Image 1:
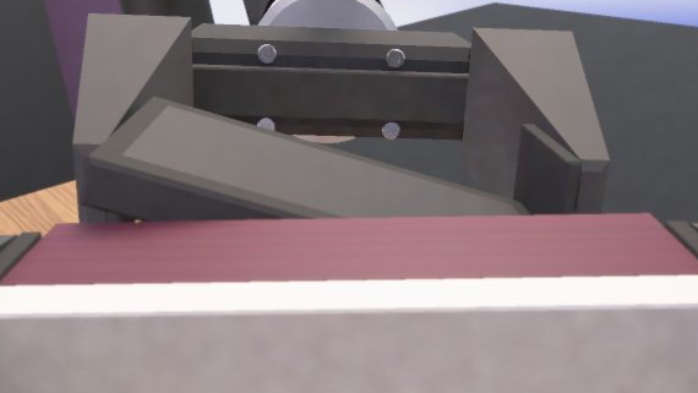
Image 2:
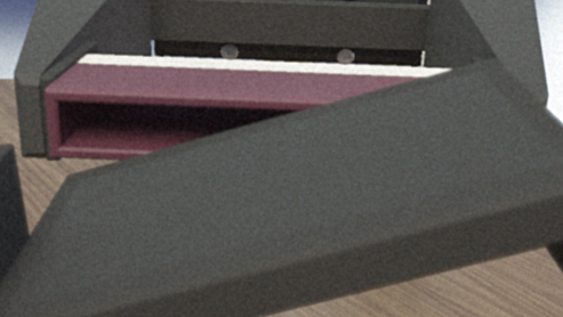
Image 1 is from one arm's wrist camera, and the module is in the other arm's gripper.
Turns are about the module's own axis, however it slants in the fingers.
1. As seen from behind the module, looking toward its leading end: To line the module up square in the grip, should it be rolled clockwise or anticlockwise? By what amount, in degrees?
clockwise, 14.5 deg
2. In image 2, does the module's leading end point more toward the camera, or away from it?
away
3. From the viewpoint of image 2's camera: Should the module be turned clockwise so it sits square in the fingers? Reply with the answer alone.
yes
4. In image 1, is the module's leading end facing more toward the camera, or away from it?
toward
